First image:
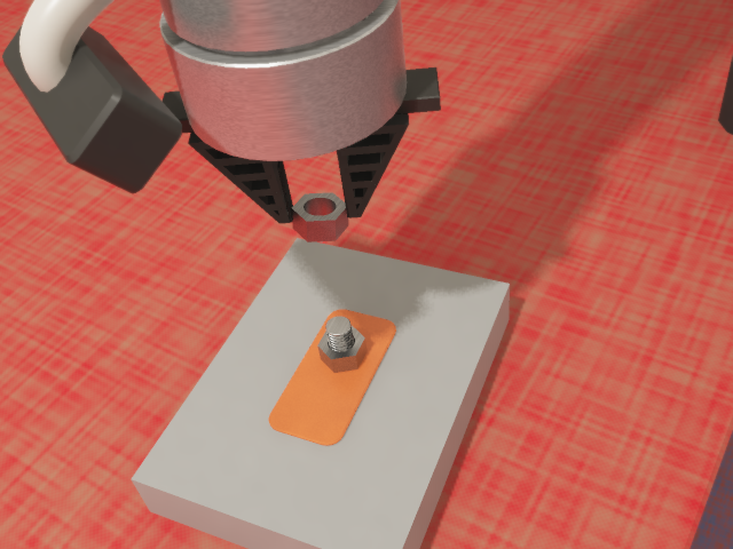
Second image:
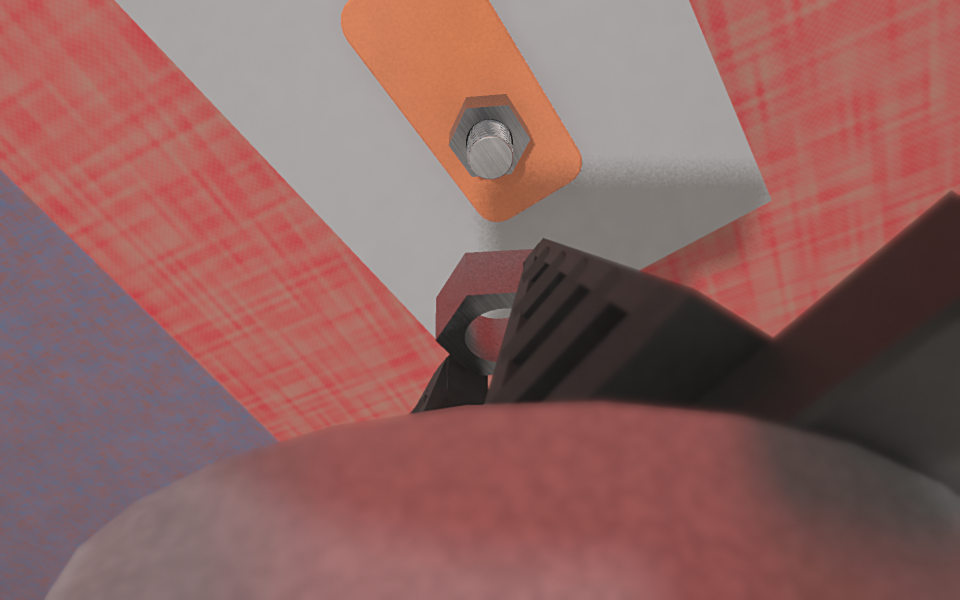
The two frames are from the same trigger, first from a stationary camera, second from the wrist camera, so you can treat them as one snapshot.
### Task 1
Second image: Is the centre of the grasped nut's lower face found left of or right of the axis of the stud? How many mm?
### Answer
0.4 mm left

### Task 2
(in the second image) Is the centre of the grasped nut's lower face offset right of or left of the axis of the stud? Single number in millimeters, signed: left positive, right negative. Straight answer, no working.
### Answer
0.4

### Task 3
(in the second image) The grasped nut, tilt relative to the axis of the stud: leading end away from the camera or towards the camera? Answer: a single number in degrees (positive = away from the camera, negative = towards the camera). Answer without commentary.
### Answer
-8

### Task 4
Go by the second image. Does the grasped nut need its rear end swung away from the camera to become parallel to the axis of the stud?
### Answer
no

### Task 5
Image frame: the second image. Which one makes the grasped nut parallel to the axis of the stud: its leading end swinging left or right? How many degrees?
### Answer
1 degree right

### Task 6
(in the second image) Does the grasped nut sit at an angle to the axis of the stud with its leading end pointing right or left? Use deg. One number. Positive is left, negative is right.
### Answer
1
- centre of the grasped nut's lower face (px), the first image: [320, 227]
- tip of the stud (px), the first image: [338, 325]
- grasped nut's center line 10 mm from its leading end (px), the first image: [319, 207]
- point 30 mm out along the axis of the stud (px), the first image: [328, 278]
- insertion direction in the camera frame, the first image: [0.10, 0.71, 0.70]
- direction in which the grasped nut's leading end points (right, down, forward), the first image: [0.00, 0.78, 0.63]
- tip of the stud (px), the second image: [490, 158]
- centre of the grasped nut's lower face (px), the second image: [500, 292]
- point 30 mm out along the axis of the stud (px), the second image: [495, 213]
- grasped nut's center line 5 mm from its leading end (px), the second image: [502, 313]
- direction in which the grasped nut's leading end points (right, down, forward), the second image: [-0.04, -0.69, 0.72]
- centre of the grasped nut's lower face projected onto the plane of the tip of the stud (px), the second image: [489, 161]
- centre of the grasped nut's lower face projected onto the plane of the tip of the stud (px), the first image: [339, 324]
